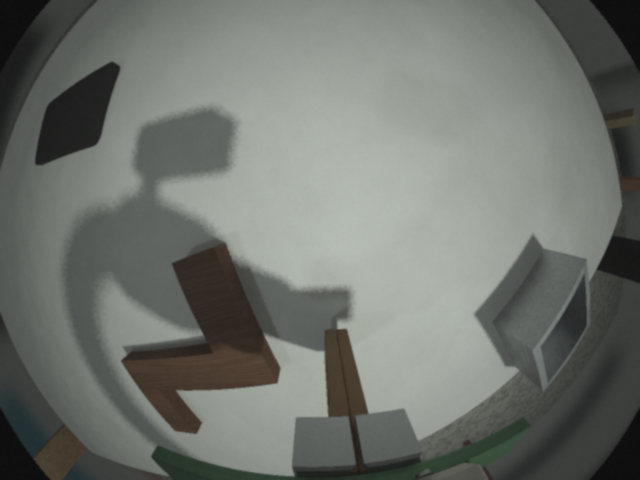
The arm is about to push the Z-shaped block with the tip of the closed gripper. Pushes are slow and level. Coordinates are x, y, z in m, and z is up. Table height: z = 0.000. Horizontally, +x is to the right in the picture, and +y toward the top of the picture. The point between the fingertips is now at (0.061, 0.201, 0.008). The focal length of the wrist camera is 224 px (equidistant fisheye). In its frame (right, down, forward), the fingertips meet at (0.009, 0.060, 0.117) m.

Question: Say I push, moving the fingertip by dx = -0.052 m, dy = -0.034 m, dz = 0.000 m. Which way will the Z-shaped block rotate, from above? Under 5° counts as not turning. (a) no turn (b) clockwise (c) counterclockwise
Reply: b
